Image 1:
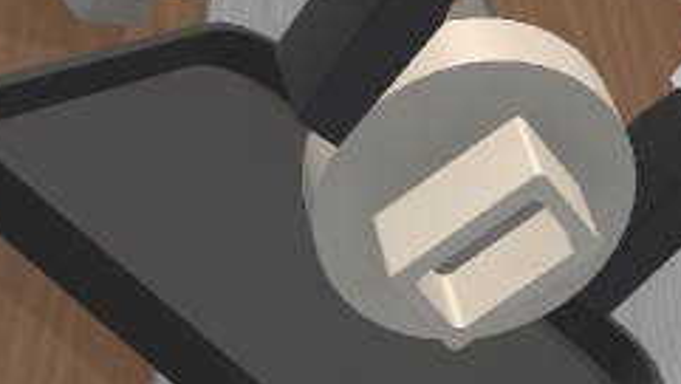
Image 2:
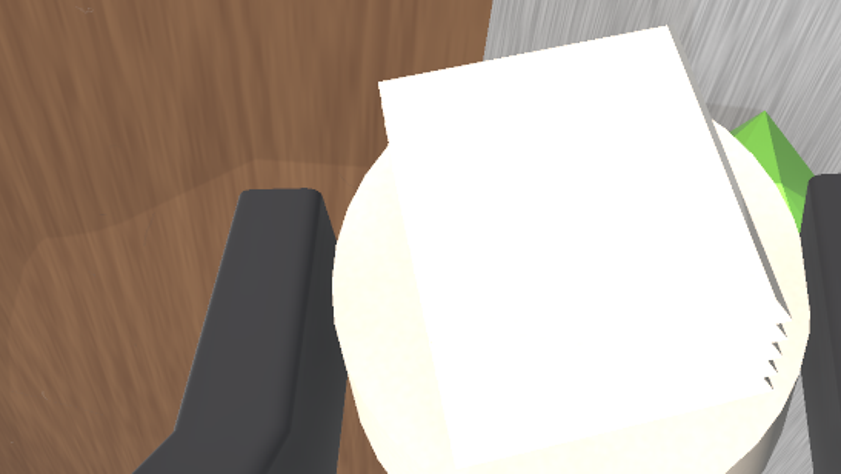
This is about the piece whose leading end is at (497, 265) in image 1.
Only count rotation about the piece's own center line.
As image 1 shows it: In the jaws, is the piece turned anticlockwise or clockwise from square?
Clockwise

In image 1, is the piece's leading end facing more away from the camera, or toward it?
Toward
